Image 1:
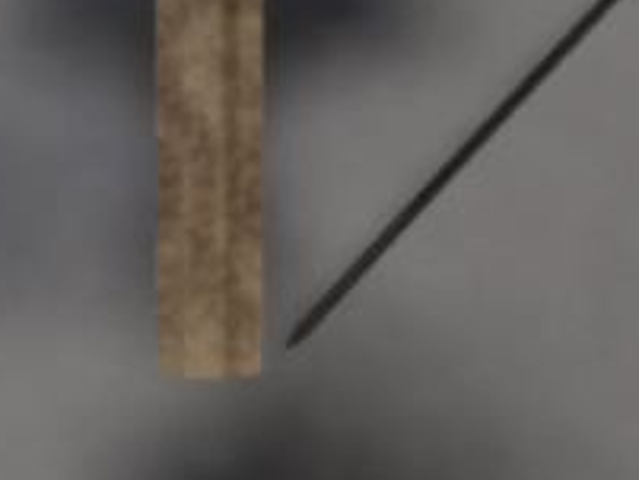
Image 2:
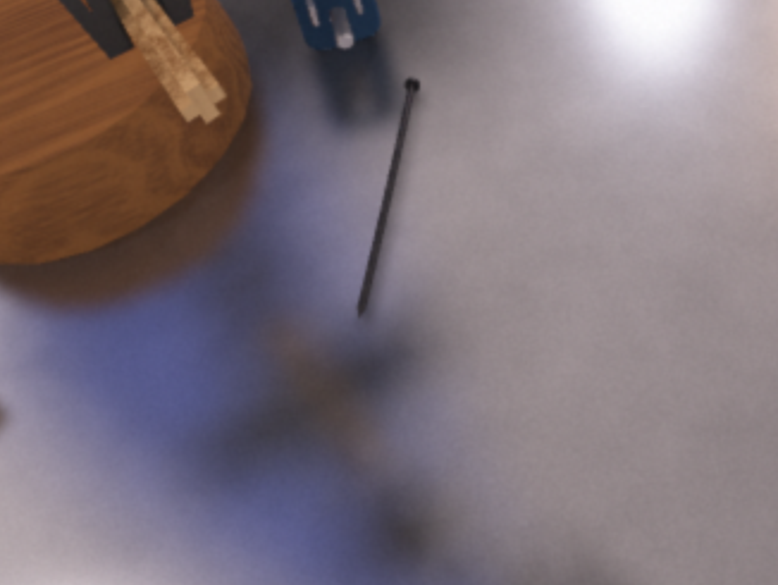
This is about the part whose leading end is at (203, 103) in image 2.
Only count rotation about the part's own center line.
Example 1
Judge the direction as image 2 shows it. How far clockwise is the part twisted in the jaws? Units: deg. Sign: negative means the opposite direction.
-8
